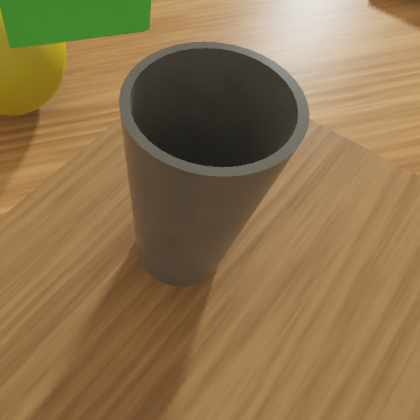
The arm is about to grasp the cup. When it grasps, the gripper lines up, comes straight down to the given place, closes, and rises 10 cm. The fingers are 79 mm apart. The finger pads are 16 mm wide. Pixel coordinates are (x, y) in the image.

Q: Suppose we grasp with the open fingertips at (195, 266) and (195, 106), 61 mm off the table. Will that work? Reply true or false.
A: true
